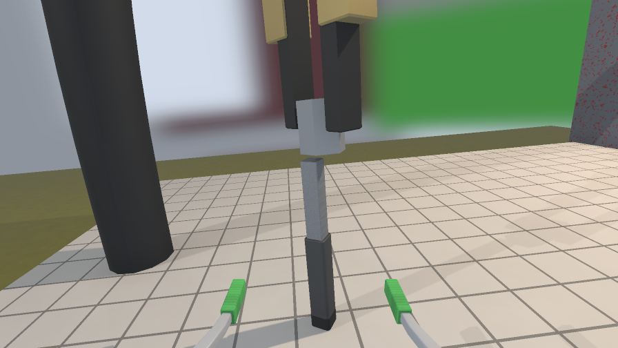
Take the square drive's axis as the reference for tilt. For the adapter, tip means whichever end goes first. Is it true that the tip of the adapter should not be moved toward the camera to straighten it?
Yes

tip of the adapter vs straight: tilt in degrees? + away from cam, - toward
-3°

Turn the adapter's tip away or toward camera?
away

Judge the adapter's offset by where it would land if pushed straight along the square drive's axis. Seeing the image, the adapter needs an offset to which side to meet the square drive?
The left

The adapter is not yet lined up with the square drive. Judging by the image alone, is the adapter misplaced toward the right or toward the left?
Toward the right
